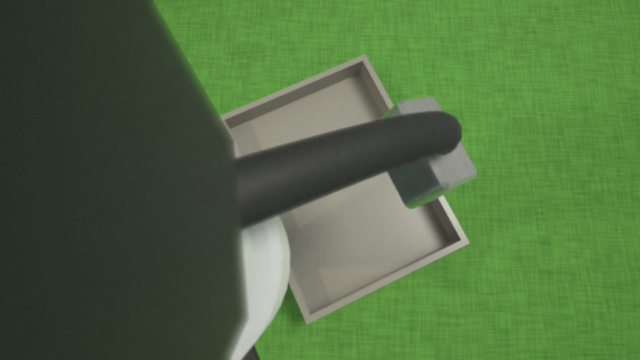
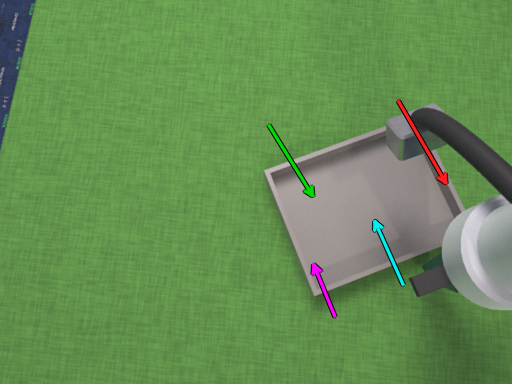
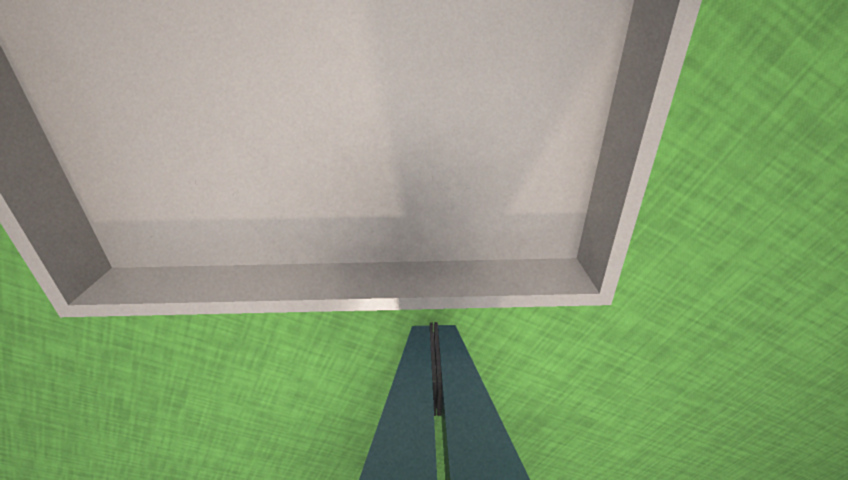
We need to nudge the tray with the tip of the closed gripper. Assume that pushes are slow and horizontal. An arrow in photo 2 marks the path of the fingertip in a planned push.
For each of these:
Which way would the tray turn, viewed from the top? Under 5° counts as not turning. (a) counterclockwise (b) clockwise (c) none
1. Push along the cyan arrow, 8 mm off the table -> c
